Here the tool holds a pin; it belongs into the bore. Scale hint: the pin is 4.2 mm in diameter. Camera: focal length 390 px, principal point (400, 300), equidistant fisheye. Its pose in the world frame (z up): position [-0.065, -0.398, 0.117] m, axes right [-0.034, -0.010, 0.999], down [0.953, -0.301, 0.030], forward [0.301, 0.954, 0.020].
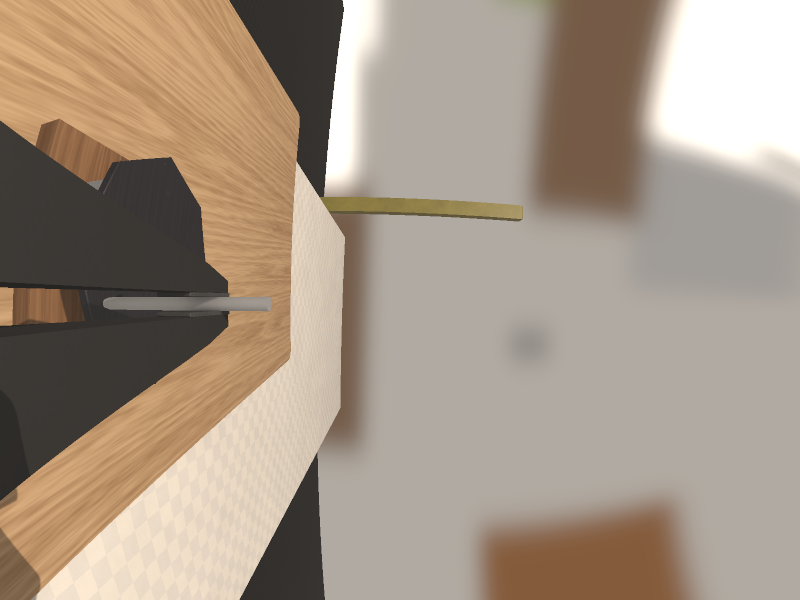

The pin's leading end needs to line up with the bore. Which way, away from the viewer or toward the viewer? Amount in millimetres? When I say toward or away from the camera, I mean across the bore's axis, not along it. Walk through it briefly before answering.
Tip at (105, 303), bore at (120, 301)
Gap along the axis ≈ 3.6 mm
Pushed straight in, it lands at (98, 302)
Its miss has a component of 21.4 px toward the viewer
Scale that way ≈ 1.67 px/mm
Offset = 21.4 / 1.67 = 12.8 mm
=> 12.8 mm away
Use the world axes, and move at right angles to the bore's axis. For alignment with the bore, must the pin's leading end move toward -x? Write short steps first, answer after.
Move toward the bottom of the picture ≈ -0.8 mm, along [0.94, -0.33, 0.00]
Move away from the viewer ≈ 12.8 mm, along [0.33, 0.94, 0.00]
x: -0.8 × 0.94 + 12.8 × 0.33 = 3.5 mm
=> no
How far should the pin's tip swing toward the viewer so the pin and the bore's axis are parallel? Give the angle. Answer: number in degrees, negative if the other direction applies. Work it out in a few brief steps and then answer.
If it were straight, the pin would be seen about 48° from end-on
It's seen about 47° from end-on
Its back end leans 48 - 47 = 1° toward the viewer, so its tip points away from the viewer
=> 1
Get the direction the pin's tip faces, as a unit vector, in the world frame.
[0.03, 0.01, -1.00]
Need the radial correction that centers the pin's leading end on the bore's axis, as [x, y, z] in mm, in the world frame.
[3.6, 12.4, 0.0]
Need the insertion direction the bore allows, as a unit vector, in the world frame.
[0.00, 0.00, -1.00]
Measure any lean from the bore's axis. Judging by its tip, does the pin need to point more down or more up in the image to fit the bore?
up
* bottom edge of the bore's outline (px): (119, 309)
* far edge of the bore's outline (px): (124, 302)
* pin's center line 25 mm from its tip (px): (159, 303)
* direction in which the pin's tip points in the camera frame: [-1.00, 0.00, 0.00]
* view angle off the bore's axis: 50°
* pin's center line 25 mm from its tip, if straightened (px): (160, 305)
